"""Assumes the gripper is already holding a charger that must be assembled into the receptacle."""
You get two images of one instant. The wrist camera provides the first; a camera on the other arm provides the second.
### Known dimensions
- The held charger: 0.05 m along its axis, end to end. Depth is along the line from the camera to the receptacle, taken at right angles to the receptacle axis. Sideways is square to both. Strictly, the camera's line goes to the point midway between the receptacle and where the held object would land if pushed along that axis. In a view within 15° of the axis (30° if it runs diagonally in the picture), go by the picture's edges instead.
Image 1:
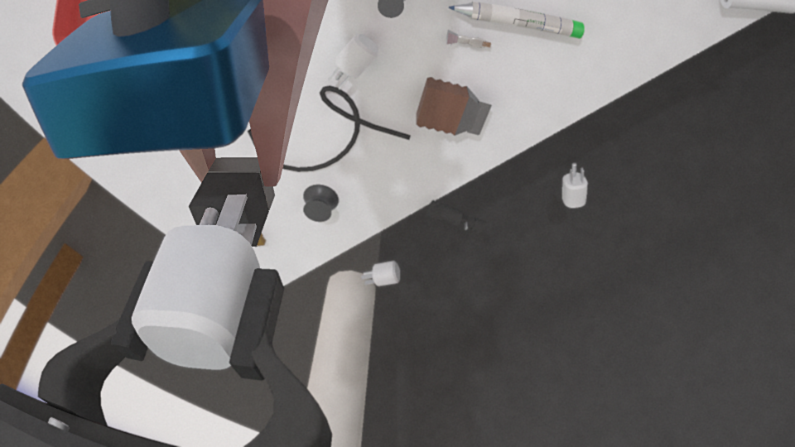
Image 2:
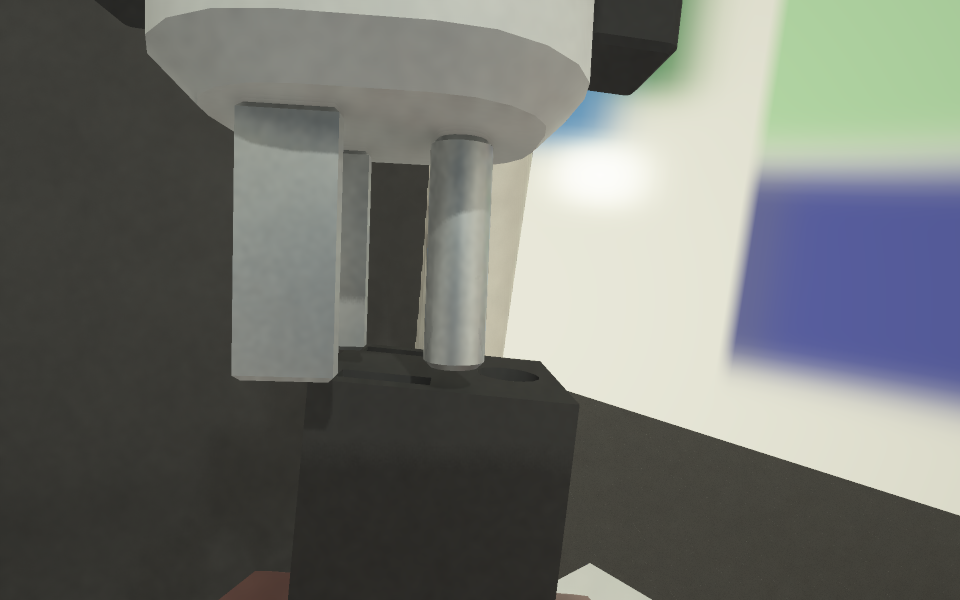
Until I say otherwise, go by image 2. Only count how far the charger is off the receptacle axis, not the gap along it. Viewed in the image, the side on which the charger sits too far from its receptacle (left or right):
Left
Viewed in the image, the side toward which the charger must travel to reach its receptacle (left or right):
Right
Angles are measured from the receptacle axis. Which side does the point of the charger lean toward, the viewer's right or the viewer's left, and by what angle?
The viewer's right, 4°
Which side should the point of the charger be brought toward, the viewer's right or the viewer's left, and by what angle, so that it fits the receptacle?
The viewer's left, 4°
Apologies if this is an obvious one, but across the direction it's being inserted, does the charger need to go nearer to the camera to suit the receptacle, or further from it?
further
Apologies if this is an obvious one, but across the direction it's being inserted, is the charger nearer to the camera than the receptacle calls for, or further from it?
nearer
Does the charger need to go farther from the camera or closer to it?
Farther from the camera, by 9 mm.
